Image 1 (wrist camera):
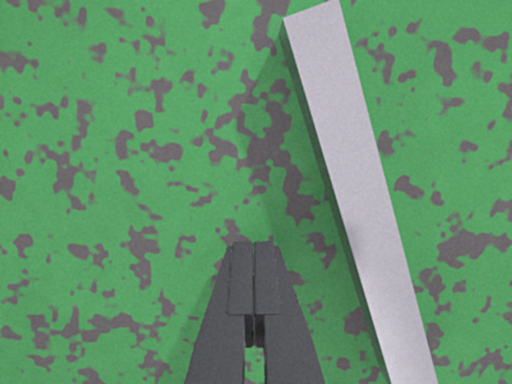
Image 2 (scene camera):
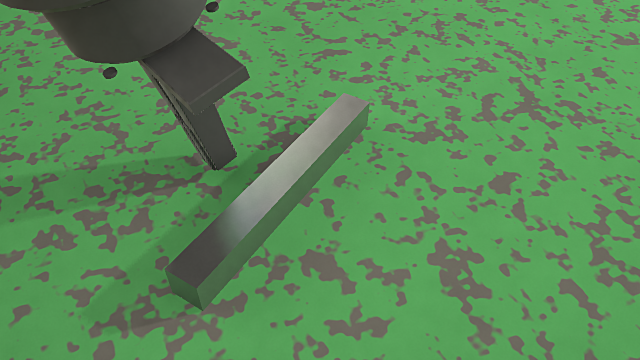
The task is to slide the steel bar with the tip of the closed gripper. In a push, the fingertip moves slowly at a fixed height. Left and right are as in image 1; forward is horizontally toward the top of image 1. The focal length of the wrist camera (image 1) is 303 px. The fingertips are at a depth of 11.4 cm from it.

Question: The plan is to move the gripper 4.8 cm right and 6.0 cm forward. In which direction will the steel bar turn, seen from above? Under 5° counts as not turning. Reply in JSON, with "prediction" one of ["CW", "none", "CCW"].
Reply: {"prediction": "CW"}
